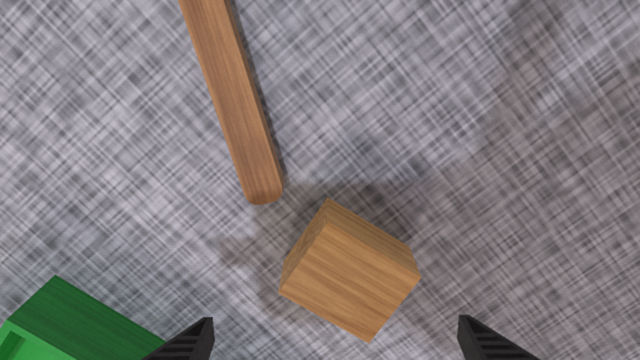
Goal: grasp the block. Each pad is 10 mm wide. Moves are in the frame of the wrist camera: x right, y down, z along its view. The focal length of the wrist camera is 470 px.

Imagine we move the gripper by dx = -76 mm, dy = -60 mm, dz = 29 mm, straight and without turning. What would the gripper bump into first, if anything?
Nothing

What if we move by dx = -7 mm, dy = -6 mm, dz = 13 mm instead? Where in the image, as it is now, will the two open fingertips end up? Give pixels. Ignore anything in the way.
(204, 301) and (431, 299)
